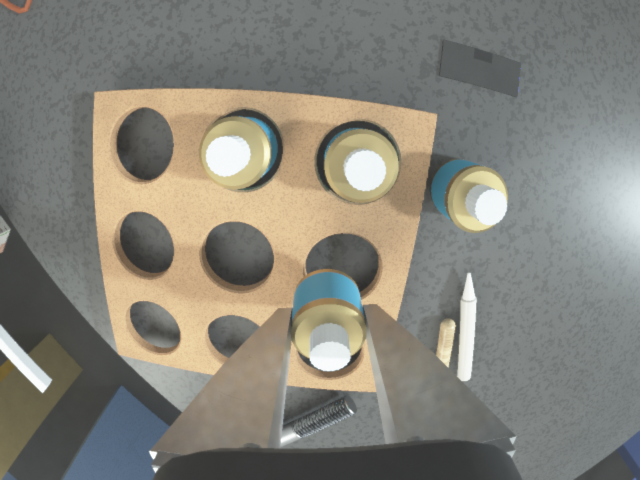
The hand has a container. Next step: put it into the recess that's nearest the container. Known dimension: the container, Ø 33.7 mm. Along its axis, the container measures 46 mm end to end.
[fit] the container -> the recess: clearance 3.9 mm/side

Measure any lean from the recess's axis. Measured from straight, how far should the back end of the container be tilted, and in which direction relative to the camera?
5°, toward the camera
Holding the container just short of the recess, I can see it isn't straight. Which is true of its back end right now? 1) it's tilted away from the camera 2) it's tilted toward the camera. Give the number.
1
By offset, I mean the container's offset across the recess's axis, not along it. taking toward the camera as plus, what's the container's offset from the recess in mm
-7.8 mm
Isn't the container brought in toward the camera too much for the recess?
No
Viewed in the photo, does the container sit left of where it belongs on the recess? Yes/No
Yes
